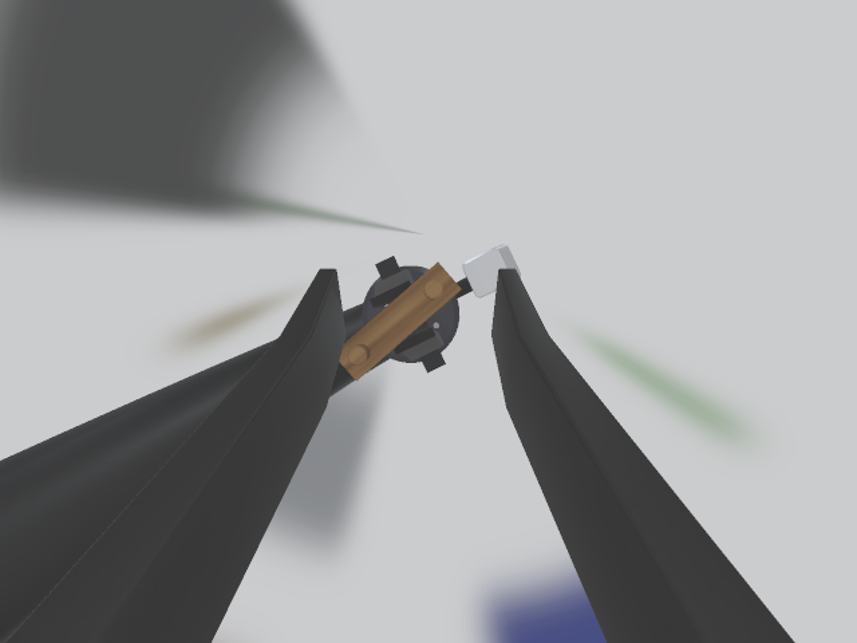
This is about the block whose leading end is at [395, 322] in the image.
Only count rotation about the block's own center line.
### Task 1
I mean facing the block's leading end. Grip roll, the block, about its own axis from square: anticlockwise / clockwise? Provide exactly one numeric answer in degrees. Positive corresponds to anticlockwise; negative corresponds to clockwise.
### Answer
15
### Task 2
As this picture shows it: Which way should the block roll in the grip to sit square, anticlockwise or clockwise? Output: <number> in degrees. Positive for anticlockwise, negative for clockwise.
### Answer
-15
